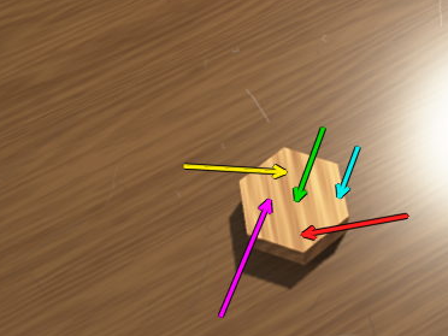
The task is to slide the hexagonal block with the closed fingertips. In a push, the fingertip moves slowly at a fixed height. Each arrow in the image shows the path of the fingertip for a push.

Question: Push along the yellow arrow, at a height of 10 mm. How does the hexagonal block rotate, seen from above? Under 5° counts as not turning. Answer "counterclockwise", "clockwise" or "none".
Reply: clockwise
